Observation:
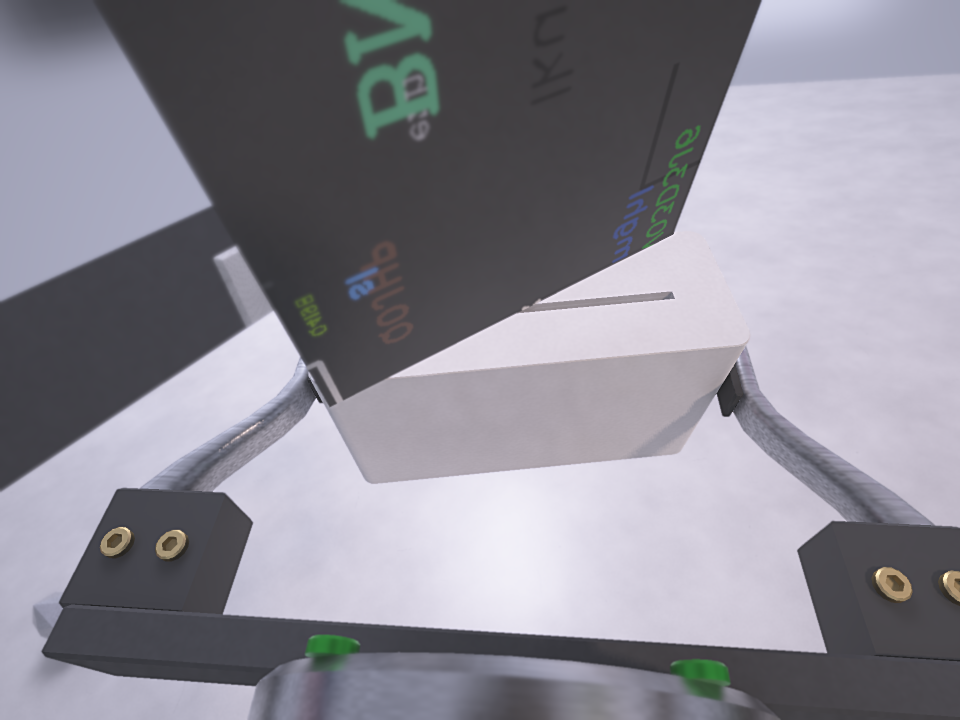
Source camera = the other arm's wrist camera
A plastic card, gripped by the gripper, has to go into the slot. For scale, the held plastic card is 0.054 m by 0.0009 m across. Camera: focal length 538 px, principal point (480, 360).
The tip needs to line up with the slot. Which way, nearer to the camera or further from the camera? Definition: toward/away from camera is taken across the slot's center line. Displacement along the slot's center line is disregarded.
further

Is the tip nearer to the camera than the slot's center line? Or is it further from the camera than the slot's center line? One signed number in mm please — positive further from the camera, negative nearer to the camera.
-10.7

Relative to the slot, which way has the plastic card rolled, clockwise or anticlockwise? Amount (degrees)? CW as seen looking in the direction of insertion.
anticlockwise, 25°

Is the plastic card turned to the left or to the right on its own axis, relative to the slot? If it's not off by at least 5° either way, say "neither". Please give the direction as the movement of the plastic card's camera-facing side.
right

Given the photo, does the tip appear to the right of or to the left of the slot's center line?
right

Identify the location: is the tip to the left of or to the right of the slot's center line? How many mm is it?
right, 1.0 mm

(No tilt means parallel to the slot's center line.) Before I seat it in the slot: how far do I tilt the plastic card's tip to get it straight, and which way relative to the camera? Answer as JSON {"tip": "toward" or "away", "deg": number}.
{"tip": "toward", "deg": 3}

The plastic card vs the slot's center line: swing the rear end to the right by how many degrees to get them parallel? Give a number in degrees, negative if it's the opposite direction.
-1
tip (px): (515, 311)
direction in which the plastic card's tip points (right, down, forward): [0.03, 0.53, 0.85]
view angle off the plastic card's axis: 37°
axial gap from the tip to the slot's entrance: 12.3 mm
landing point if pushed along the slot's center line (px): (514, 363)
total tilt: 3°
